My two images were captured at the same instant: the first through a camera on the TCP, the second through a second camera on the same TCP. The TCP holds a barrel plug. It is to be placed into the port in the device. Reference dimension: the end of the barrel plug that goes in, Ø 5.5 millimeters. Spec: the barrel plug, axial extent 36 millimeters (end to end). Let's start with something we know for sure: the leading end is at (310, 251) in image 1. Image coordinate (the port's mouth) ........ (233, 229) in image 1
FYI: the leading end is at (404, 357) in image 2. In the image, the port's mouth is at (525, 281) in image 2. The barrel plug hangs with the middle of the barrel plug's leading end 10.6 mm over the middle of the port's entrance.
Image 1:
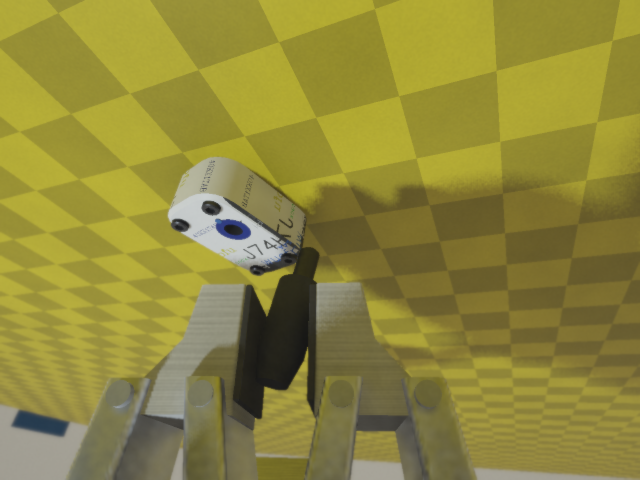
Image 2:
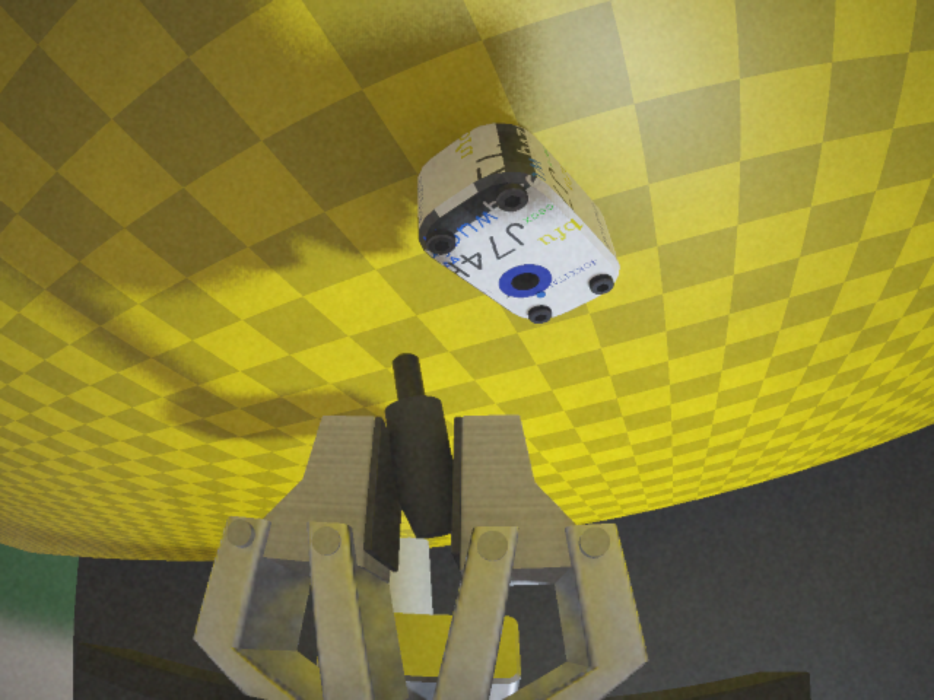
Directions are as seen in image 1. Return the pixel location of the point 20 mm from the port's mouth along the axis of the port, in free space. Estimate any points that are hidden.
(217, 289)
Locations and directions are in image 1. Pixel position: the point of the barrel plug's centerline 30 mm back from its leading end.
(279, 358)
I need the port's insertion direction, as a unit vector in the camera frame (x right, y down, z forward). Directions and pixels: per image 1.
[0.10, -0.82, 0.57]
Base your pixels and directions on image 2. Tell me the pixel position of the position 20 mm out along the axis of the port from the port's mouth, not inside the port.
(540, 369)
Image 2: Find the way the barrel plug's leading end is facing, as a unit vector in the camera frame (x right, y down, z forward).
[-0.20, -0.87, 0.45]
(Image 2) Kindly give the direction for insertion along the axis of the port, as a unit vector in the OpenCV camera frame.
[-0.07, -0.86, 0.51]
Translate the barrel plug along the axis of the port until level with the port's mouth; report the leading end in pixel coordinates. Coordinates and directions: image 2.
(404, 313)
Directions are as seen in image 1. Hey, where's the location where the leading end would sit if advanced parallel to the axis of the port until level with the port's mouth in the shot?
(314, 219)
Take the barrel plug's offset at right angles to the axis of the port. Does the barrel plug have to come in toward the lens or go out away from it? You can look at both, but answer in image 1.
out
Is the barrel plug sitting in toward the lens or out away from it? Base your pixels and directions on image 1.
in
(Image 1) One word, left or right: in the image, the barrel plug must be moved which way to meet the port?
left
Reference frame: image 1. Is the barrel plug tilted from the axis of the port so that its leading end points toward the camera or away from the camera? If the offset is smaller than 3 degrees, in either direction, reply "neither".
neither
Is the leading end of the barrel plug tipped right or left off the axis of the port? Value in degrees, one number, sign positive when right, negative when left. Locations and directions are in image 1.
8
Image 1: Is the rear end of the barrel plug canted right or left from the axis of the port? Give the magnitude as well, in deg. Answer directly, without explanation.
left, 8 degrees
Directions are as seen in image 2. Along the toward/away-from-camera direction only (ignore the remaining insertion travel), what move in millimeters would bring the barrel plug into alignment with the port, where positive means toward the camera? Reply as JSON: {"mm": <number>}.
{"mm": 7.5}
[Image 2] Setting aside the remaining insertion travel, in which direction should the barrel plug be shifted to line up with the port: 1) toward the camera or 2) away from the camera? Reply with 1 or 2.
1
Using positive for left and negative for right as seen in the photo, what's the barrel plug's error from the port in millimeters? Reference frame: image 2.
+25.2 mm
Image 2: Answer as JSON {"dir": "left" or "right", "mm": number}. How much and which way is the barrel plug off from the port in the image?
{"dir": "left", "mm": 25.2}
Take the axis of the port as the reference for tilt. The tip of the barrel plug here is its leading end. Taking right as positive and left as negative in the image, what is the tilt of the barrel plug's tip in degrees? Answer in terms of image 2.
-7°
